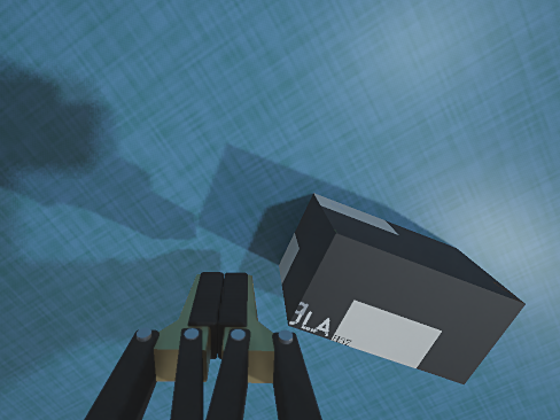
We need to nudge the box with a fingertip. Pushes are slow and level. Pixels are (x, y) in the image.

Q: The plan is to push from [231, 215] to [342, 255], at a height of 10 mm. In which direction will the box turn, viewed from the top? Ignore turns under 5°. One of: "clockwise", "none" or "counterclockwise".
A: none
